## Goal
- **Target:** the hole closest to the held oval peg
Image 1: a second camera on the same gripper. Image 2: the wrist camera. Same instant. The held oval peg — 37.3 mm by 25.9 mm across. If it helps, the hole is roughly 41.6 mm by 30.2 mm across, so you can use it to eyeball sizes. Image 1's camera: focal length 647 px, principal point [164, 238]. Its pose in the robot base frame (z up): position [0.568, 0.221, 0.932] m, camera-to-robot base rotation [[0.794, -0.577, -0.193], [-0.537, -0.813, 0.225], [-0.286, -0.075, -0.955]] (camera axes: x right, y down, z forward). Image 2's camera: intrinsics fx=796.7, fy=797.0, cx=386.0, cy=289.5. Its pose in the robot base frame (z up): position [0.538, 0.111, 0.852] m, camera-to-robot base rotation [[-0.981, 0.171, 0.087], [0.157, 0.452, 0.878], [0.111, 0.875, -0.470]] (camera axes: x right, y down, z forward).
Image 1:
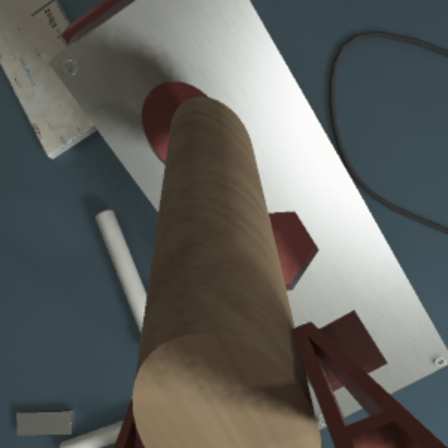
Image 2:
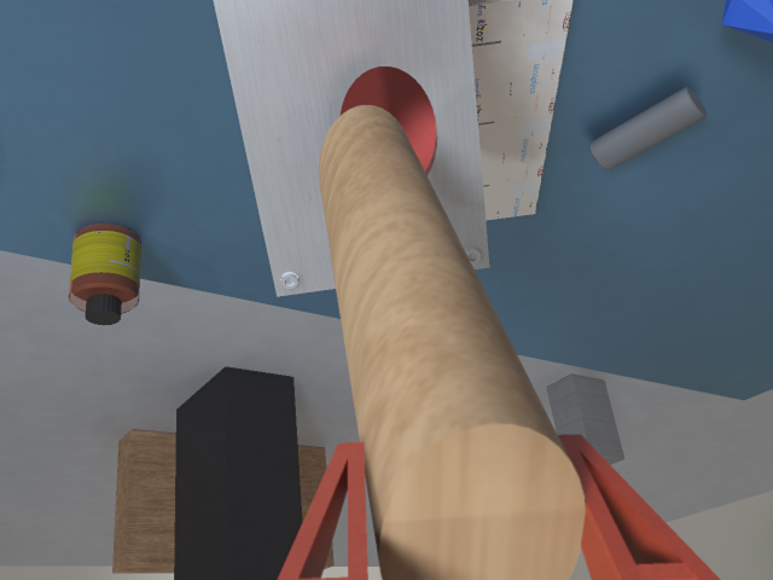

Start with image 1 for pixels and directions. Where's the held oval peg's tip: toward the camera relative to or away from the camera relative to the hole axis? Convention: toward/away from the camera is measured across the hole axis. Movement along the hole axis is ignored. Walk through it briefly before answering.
Image 1: leading end at [212, 148], hole at [185, 131]
Image 2: leading end at [366, 173], hole at [388, 134]
Let g be the gap along the axis, d the offset away from image 1's camera, and s the offset to the right in image 1
s ≈ 7.3 mm
In image 1 it looks 8.0 mm out along the axis: 0.3 g + 0.95 d - 0.05 s = 8.0
In image 2 it looks 9.1 mm out along the axis: 0.26 g - 0.92 d - 0.3 s = 9.1
Solving: g = 35.2 mm, d = -2.3 mm
Answer: Toward
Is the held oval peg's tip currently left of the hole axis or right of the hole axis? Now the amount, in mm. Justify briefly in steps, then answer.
Leading end at [212, 148], hole at [185, 131]
Gap along the axis ≈ 35.3 mm
Pushed straight in, it lands at [202, 119]
Its miss has a component of 19.1 px right
Scale that way ≈ 2.61 px/mm
Offset = 19.1 / 2.61 = 7.3 mm
Answer: Right, 7.3 mm
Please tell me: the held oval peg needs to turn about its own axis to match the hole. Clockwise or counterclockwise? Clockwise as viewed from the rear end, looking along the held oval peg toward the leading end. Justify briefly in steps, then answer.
Across its leading end, its midline runs from [178, 164] to [247, 132]
Matched to the hole, that would run from [180, 168] to [245, 128]
So it's rolled about 7° clockwise
Answer: Counterclockwise
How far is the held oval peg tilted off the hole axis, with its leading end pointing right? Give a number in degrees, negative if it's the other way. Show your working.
Leading end at [212, 148]
50 mm back along its center line: [215, 208]
If it were straight, that would be at [233, 208]
The difference has a component of 17.1 px left
At about 3.78 px/mm, that's 17.1 / 3.78 = 4.5 mm
Its rear end leans asin(4.5 / 50) = 5° that way, so its leading end points right
Answer: 5
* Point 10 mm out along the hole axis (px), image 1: [187, 138]
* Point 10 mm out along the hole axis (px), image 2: [390, 143]
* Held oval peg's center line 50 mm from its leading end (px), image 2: [391, 252]
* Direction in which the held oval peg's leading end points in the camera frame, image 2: [-0.13, -0.47, 0.87]
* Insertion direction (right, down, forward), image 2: [-0.04, -0.44, 0.90]
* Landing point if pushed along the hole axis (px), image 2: [364, 138]
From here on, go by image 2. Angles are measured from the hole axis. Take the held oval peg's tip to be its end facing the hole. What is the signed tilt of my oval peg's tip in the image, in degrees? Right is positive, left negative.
-5°
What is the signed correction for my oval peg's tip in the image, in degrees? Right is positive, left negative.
5°
